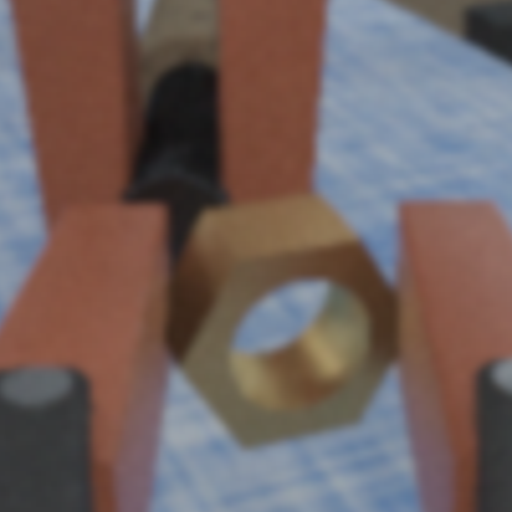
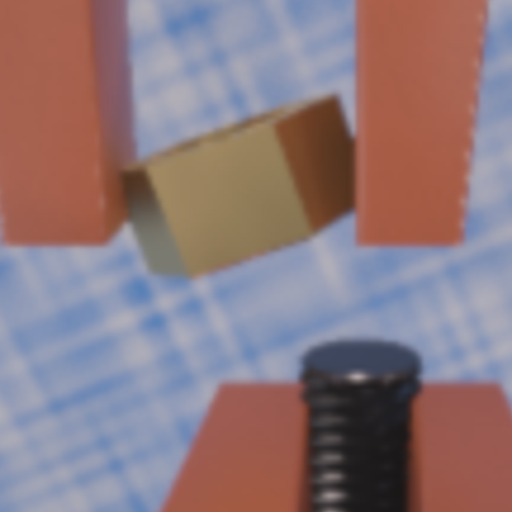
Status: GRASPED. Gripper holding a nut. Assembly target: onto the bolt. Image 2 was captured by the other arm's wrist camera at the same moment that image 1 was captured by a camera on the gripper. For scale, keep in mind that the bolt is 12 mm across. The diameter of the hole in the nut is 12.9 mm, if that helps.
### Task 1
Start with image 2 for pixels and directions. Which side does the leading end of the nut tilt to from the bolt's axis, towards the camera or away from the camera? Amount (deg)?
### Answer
towards, 3 degrees
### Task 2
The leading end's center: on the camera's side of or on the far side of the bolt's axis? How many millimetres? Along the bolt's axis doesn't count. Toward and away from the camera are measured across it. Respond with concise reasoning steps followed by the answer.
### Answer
Image 2: leading end at [261, 238], bolt at [361, 355]
Image 1: leading end at [264, 292], bolt at [173, 226]
Let g be the gap along the axis, d the offset away from image 2's camera, and s the offset to the right in image 2
s ≈ -9.1 mm
In image 2 it looks 10.9 mm out along the axis: 0.95 g + 0.31 d + 0.01 s = 10.9
In image 1 it looks 4.8 mm out along the axis: 0.43 g + 0.88 d + 0.21 s = 4.8
Solving: g = 10.8 mm, d = 2.3 mm
So: far side, 2.3 mm
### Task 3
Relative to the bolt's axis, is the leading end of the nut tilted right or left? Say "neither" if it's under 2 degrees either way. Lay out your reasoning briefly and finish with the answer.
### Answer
Leading end at [261, 238]
10 mm back along its center line: [223, 135]
If it were straight, that would be at [259, 129]
The difference has a component of 36.4 px left
At about 11.13 px/mm, that's 36.4 / 11.13 = 3.3 mm
Its back end leans asin(3.3 / 10) = 19° that way, so its leading end points right
So: right
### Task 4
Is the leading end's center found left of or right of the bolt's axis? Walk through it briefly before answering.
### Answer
Leading end at [261, 238], bolt at [361, 355]
Gap along the axis ≈ 10.8 mm
Pushed straight on, it lands at [264, 349]
Its miss has a component of 96.2 px left
Scale that way ≈ 10.58 px/mm
Offset = 96.2 / 10.58 = 9.1 mm
So: left
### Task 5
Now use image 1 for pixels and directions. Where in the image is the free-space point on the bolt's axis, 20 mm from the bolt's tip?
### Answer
[157, 324]
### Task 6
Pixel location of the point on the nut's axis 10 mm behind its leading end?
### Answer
[300, 345]
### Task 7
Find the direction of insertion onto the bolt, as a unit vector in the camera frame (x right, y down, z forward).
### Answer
[-0.02, -0.37, 0.93]
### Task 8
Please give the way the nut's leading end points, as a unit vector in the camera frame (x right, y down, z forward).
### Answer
[-0.35, -0.37, 0.86]
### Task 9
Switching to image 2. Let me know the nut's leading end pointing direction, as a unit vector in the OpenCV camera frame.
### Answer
[0.33, 0.91, 0.27]
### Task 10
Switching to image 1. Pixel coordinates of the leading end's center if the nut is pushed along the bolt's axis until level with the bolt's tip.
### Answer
[264, 242]
